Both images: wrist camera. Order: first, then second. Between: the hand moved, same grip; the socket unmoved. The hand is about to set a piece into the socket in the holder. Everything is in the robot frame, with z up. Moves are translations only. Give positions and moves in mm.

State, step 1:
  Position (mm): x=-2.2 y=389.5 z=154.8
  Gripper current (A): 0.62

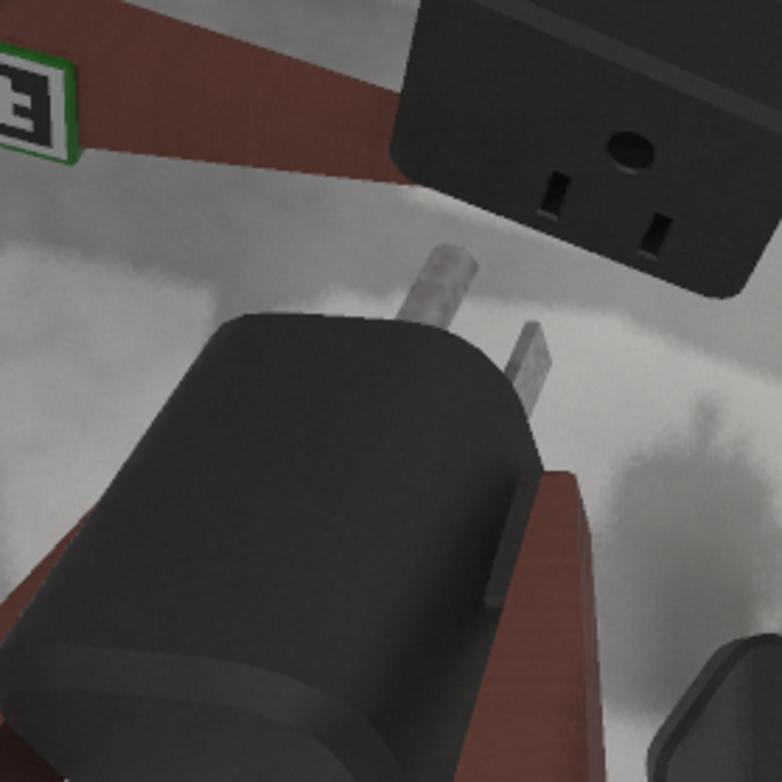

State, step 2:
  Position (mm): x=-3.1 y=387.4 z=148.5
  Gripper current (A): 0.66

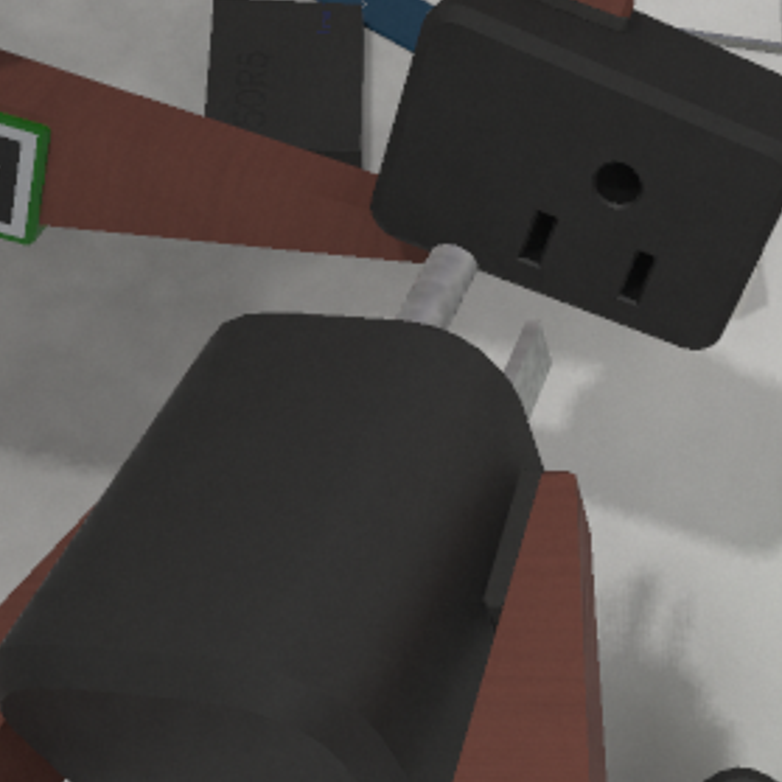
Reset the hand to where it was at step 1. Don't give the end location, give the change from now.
x=0.9 y=2.1 z=6.3
